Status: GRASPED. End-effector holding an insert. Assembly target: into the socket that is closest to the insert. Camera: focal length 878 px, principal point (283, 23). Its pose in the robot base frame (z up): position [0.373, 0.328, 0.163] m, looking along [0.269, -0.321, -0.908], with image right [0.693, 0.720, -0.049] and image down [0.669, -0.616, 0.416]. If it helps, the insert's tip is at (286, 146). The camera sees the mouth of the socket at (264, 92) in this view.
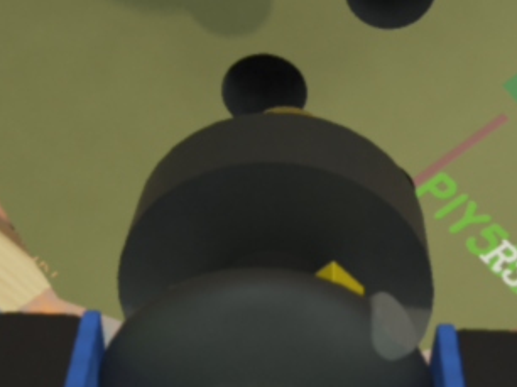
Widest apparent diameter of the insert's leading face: 90 px
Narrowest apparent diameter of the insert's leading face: 76 px
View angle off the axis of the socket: 29 degrees
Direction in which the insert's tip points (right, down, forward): [0.05, -0.41, 0.91]
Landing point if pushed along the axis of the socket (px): (292, 81)
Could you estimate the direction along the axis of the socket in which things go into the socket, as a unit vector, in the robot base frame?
[0.00, 0.00, -1.00]
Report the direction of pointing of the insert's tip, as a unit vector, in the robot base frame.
[0.00, 0.00, -1.00]
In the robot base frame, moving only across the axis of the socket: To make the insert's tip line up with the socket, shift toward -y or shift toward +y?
-y
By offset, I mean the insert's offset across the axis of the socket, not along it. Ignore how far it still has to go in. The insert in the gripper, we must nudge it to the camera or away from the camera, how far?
Away from the camera, 3 mm.
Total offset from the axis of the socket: 5 mm
